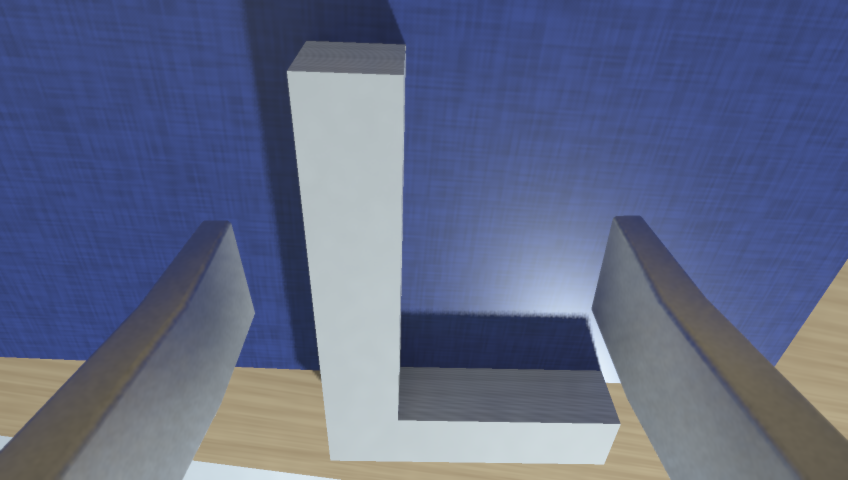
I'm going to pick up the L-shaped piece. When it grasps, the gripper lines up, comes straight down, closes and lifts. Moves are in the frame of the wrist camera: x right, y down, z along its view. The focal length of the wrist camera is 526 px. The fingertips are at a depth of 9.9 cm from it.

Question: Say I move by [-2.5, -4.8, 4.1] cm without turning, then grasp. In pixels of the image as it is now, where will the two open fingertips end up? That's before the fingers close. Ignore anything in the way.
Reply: [203, 81] and [455, 79]

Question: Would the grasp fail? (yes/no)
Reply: no

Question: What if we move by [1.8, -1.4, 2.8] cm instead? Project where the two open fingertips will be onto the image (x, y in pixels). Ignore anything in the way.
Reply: [359, 205] and [637, 201]

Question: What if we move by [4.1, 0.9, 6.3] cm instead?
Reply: [447, 289] and [665, 287]

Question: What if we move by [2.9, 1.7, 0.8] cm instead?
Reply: [403, 352] and [732, 347]

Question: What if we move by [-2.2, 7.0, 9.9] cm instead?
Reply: [276, 441] and [454, 439]
